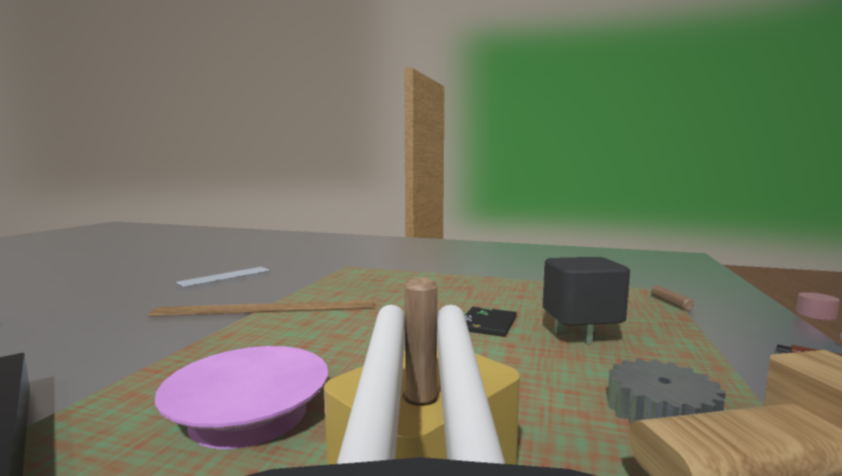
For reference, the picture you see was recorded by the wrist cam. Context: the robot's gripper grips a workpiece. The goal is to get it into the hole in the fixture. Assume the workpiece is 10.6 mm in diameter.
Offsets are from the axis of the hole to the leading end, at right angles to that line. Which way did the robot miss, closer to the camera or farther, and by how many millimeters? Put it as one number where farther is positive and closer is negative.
-1.4 mm
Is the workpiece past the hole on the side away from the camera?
No
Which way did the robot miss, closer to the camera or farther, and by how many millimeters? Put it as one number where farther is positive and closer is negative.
-1.4 mm
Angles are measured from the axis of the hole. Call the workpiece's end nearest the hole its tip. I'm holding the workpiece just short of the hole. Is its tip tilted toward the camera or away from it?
Away from the camera.
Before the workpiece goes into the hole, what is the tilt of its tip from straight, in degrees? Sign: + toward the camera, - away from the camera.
-3°
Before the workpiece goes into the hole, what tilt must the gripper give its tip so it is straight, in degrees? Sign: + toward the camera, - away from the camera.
+3°
